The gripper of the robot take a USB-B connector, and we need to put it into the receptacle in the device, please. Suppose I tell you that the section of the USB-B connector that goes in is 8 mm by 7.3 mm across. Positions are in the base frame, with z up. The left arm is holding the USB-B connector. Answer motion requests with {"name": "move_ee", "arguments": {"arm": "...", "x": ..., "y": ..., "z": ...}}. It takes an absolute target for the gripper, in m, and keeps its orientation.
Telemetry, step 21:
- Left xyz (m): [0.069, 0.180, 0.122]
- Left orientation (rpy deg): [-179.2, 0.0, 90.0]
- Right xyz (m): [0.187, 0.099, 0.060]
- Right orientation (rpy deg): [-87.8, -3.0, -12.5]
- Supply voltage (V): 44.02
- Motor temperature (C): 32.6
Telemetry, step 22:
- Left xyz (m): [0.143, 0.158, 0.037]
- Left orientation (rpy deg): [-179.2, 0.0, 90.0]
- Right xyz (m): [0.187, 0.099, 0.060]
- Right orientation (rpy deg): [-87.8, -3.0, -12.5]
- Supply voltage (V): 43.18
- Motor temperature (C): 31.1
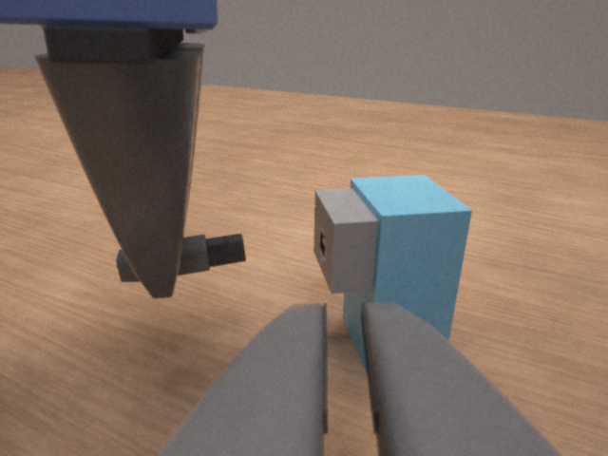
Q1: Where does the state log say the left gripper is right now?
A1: [0.143, 0.158, 0.037]
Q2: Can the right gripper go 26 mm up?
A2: {"name": "move_ee", "arguments": {"arm": "right", "x": 0.187, "y": 0.099, "z": 0.086}}
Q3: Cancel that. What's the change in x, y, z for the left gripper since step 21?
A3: [0.074, -0.022, -0.085]
